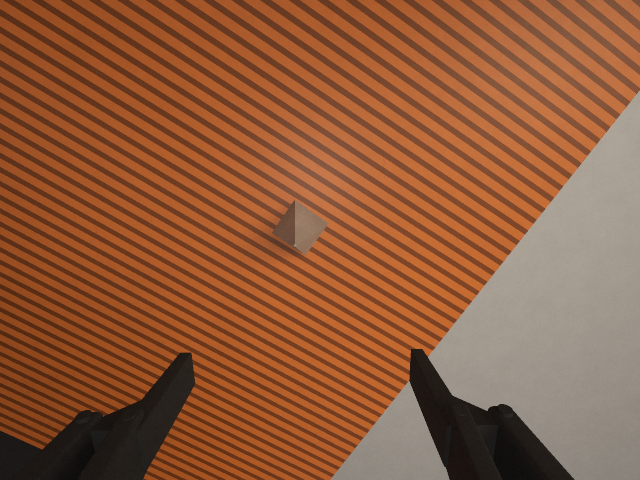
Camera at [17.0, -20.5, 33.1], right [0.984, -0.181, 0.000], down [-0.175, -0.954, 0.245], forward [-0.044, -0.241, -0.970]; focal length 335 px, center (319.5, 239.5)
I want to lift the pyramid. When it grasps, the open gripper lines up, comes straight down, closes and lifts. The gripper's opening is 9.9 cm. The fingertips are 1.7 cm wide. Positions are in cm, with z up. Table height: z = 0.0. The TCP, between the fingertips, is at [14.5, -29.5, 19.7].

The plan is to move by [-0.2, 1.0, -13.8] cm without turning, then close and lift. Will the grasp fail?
Yes.

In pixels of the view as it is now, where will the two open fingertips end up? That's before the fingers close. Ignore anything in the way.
[248, 258] and [364, 256]

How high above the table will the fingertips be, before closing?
5.9 cm
